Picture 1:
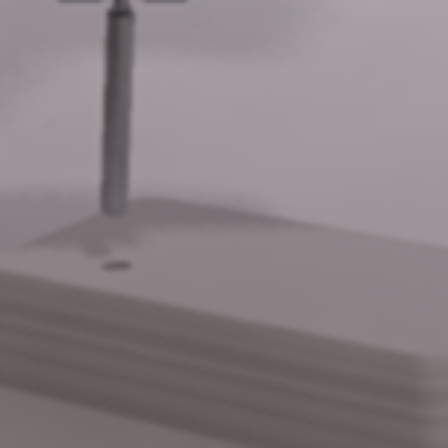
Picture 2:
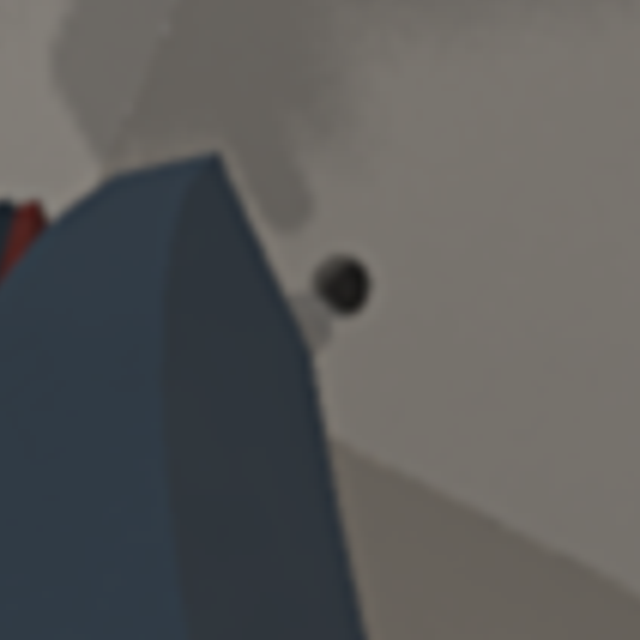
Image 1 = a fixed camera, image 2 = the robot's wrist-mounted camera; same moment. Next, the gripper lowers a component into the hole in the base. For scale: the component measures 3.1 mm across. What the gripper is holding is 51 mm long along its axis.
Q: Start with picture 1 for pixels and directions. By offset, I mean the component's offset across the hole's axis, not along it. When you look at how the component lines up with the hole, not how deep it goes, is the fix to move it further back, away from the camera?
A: Yes
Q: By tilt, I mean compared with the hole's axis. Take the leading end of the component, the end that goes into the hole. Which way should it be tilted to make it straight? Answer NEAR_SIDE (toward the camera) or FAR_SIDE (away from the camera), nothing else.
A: NEAR_SIDE
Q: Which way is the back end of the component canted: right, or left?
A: It's canted right.
